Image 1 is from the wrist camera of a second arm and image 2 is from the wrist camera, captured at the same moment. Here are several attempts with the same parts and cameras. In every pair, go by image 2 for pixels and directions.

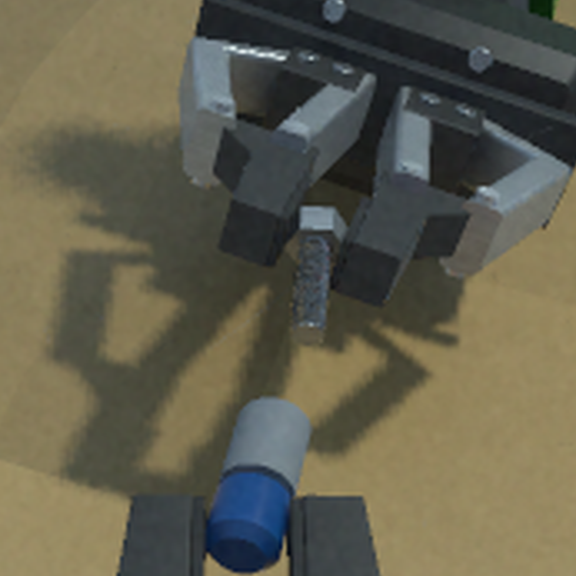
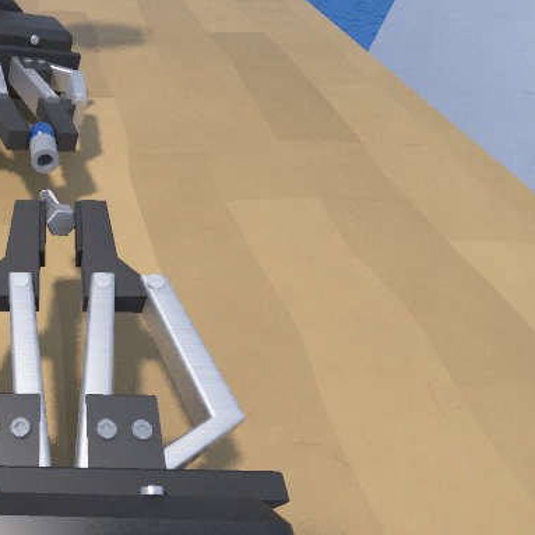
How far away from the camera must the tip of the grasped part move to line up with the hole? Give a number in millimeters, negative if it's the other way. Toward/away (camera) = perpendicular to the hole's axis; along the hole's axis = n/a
-0.9
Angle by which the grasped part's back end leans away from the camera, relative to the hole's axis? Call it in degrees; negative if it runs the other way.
-11.0

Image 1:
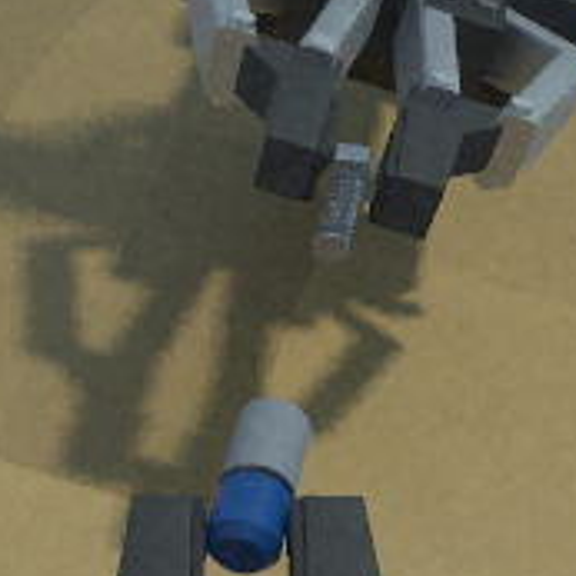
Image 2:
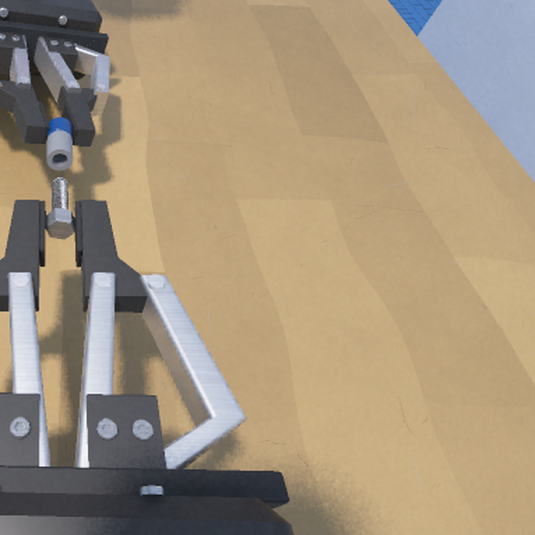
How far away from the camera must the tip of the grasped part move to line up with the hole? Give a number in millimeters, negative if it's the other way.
11.8
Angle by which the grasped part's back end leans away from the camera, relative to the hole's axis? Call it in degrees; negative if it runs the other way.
0.0

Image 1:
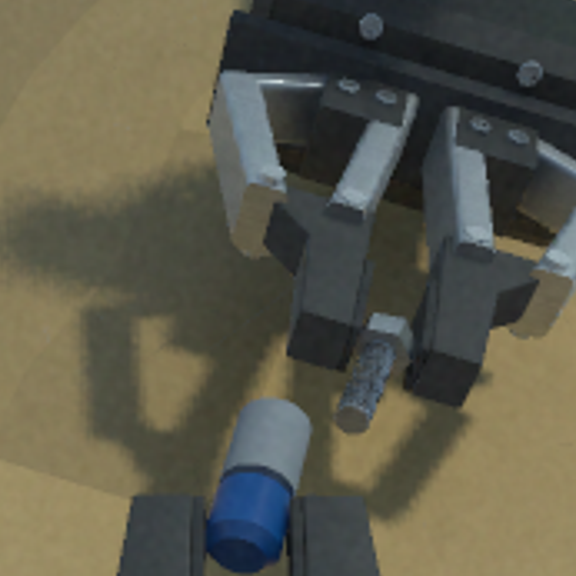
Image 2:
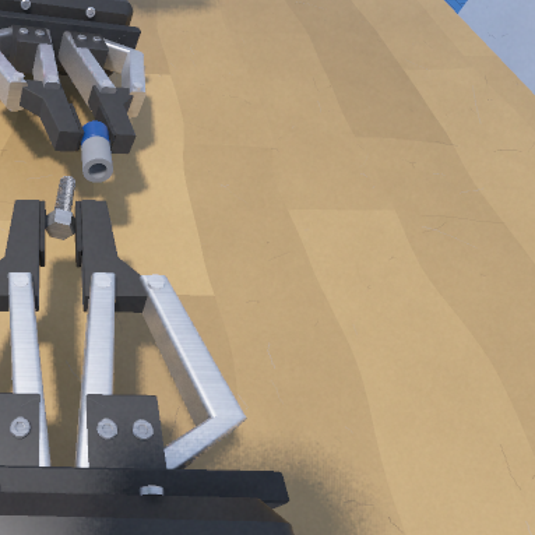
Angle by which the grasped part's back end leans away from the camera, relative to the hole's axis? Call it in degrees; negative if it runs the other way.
3.2

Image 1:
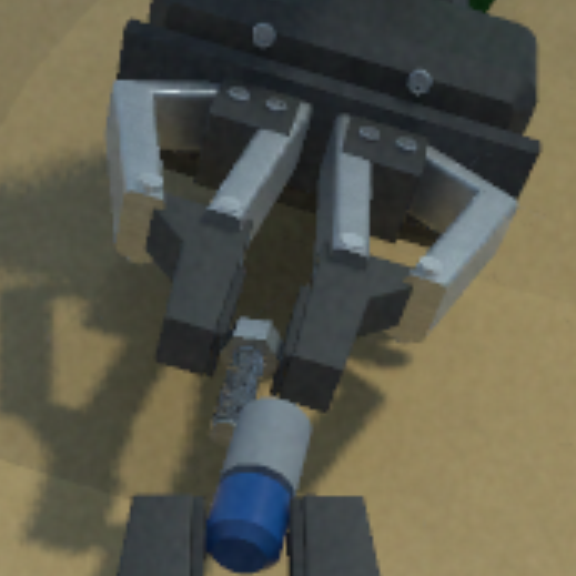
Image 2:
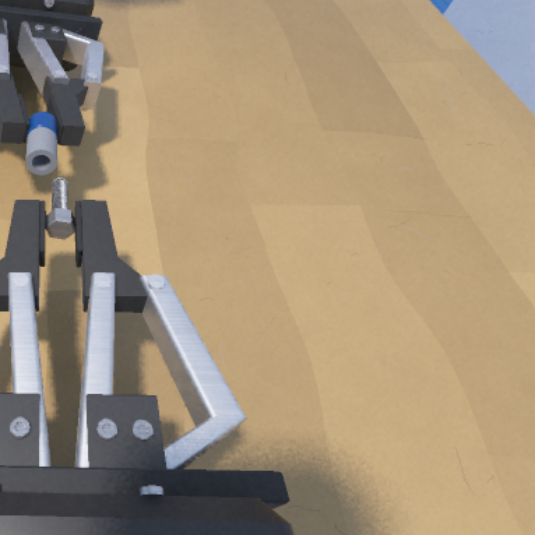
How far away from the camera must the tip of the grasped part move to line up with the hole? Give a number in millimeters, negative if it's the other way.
-7.5
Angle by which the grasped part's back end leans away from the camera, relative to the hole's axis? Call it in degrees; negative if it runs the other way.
0.0
